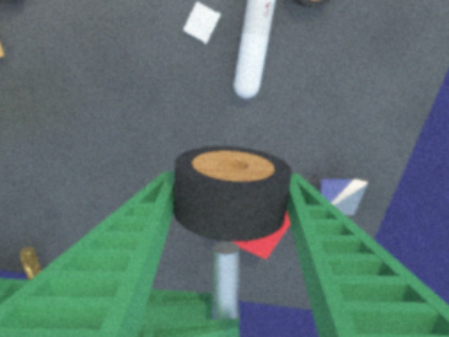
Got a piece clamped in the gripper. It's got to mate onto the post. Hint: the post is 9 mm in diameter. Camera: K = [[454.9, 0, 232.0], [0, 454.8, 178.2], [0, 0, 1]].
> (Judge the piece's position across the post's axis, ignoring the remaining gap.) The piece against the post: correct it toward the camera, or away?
toward the camera
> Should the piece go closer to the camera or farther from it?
Closer
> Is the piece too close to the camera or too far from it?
Too far
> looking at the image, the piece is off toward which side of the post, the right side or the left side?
the right side
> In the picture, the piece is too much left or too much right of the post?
Too much right
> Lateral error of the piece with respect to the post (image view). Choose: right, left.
Right
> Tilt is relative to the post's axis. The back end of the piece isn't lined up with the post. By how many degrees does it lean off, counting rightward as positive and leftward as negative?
+3.6°
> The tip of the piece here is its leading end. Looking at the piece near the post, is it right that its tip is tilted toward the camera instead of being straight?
No
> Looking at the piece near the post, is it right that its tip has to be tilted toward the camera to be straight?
Yes
